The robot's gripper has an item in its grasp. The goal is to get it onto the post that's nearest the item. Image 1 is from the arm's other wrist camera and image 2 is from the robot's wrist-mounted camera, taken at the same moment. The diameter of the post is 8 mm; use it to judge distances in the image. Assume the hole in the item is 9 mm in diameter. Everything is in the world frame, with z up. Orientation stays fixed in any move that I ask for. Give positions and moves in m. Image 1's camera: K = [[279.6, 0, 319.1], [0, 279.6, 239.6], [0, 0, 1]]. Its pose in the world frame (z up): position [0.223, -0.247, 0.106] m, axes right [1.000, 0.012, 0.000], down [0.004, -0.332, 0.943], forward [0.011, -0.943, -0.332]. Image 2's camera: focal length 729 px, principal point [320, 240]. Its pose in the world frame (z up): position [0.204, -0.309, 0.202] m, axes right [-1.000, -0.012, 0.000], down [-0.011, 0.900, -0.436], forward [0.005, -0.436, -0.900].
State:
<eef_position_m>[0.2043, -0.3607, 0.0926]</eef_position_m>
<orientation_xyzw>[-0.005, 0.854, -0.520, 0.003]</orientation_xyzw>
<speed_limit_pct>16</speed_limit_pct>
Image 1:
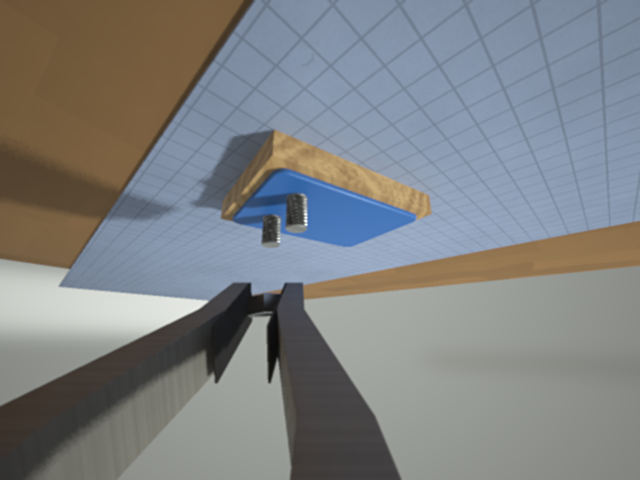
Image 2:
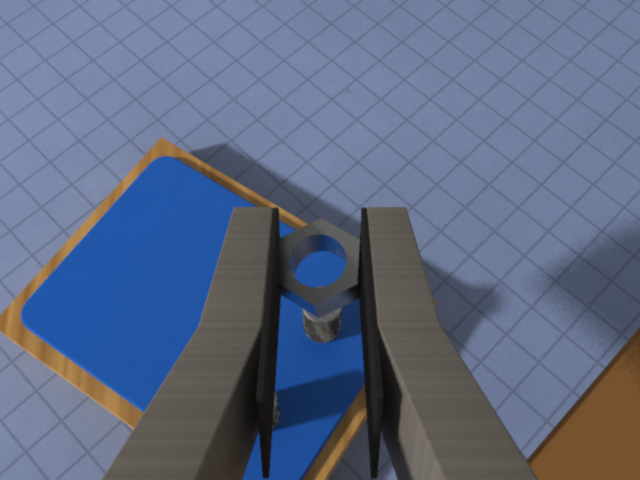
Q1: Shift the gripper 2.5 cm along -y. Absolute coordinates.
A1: [0.2043, -0.3857, 0.0926]
